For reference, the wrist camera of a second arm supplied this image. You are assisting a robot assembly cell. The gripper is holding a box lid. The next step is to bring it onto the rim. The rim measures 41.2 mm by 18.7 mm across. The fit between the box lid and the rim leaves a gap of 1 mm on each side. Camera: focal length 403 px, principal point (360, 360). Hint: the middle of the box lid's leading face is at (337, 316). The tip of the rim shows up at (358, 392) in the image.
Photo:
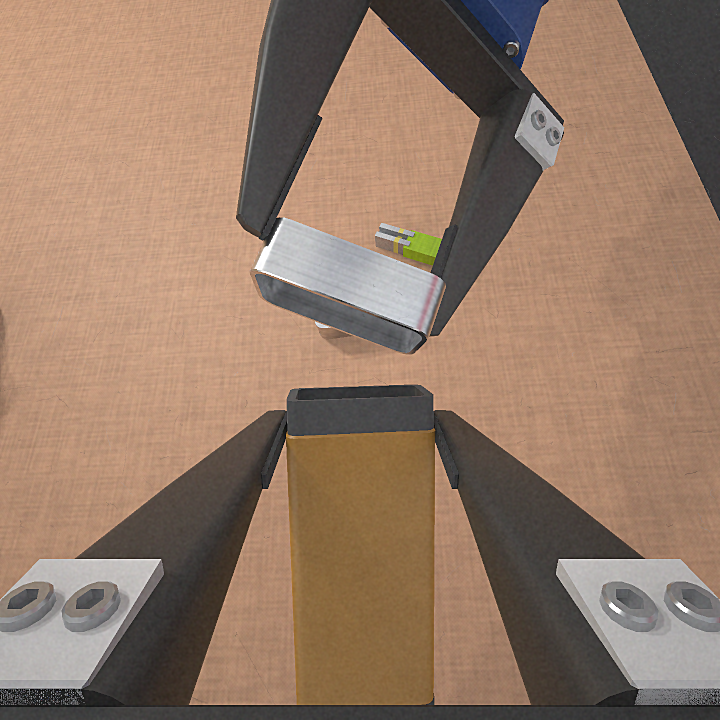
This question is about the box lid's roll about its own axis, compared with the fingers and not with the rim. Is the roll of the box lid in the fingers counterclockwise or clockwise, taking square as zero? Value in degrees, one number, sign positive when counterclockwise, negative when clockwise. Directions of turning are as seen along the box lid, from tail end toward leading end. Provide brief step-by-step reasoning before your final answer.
Across its leading end, its midline runs from (253, 284) to (420, 348)
Square in the fingers, that would run from (255, 271) to (404, 353)
So it's rolled about 26° clockwise
Final answer: -26
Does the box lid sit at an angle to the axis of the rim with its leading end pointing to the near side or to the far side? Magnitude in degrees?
Near side, 21°
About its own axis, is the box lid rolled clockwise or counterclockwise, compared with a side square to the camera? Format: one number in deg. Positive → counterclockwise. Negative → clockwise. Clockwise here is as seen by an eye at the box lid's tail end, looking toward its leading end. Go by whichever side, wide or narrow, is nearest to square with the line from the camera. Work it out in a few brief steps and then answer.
Across its leading end, its midline runs from (253, 284) to (420, 348)
Square to the camera, that would run from (252, 282) to (419, 349)
So it's rolled about 4° clockwise
Final answer: -4
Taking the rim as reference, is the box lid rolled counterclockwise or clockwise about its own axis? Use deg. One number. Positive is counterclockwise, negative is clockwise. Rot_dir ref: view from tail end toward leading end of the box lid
-3
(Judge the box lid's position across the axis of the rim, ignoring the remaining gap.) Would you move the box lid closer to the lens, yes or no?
No
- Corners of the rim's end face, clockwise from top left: (290, 388), (420, 384), (435, 396), (285, 401)
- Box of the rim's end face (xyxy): [285, 384, 435, 401]
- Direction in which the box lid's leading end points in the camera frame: [-0.34, 0.91, -0.23]
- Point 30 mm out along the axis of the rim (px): (357, 289)
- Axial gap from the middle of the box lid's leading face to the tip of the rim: 22.4 mm
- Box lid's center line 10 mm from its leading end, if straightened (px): (336, 277)
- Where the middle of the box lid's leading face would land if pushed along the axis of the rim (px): (339, 401)
